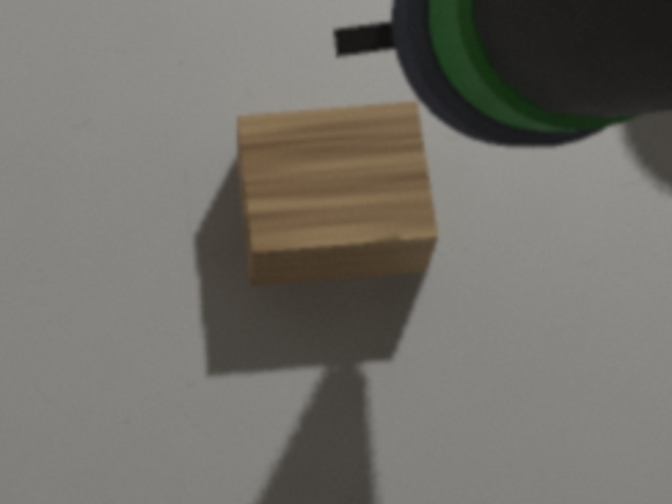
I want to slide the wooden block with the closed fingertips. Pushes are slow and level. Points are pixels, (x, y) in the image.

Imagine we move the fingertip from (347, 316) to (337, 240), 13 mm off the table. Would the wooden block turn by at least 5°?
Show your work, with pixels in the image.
In the image, it goes mostly up.
The center of mass is at (333, 194).
The push's line passes through the center of mass.
Pushing up, through the center of mass, slides it with almost no turn.
Answer: No
